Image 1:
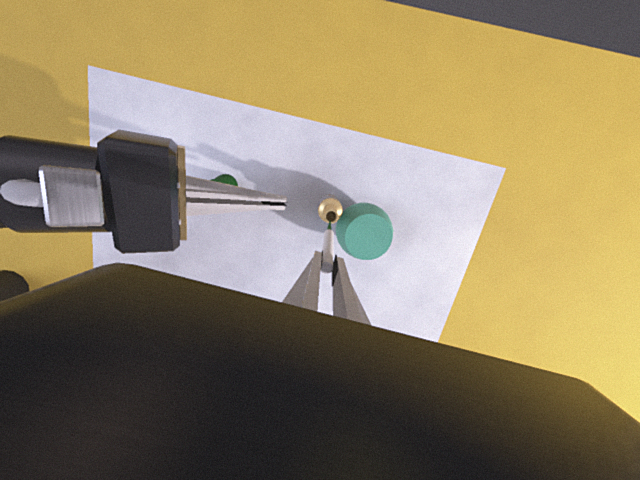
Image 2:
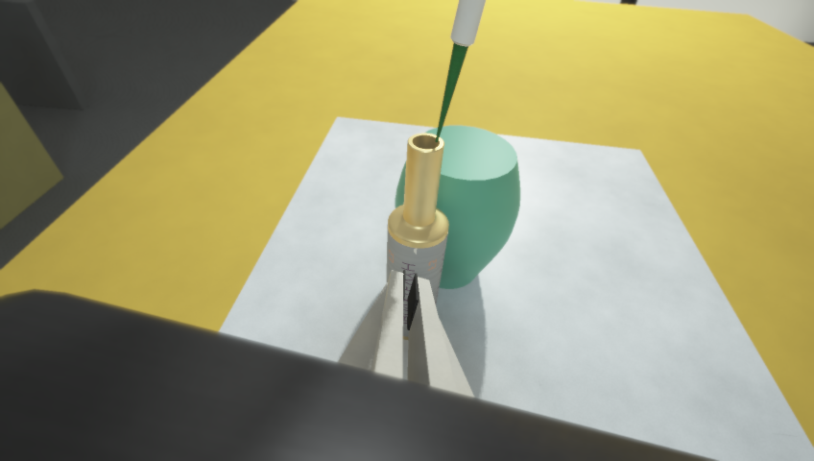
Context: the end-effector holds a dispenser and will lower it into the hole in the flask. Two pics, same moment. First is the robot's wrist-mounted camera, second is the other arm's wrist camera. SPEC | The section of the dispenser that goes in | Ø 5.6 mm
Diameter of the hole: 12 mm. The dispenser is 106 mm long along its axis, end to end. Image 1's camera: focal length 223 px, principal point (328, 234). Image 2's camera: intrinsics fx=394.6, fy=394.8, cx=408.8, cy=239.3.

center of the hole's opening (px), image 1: (331, 216)
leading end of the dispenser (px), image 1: (330, 220)
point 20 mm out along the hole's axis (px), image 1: (331, 219)
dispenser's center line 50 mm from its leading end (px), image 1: (328, 237)
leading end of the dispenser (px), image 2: (436, 141)
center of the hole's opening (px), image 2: (425, 141)
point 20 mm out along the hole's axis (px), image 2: (430, 97)
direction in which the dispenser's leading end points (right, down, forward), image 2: [-0.17, 0.69, 0.70]
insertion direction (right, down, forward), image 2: [-0.05, 0.72, 0.69]
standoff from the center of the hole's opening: 1 mm
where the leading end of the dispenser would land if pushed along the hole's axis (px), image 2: (436, 143)
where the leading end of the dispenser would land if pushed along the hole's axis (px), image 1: (330, 220)
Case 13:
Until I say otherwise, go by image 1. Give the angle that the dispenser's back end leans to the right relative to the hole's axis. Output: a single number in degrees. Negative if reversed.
-3
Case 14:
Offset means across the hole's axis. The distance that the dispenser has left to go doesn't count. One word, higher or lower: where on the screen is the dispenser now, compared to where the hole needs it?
lower
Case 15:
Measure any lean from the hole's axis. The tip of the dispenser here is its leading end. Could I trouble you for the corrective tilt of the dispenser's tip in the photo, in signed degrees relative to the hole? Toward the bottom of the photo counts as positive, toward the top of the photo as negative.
+6°
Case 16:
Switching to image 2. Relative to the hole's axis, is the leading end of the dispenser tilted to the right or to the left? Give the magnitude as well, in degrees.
left, 7°
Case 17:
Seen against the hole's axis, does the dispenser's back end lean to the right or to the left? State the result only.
right
